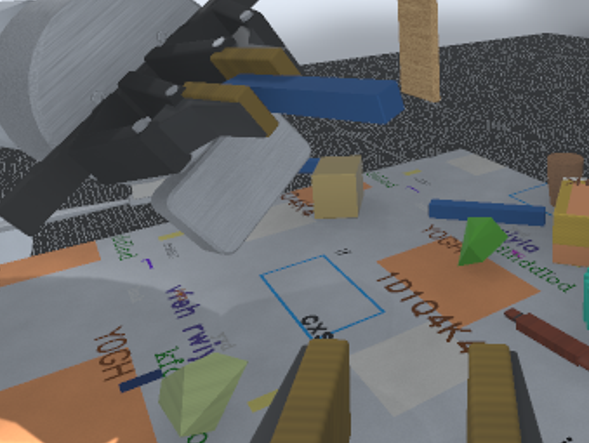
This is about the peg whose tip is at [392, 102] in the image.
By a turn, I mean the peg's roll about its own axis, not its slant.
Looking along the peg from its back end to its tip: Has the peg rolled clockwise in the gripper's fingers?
no
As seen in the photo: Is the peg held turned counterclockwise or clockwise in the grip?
clockwise
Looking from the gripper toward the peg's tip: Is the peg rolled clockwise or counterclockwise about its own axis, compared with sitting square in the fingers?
counterclockwise
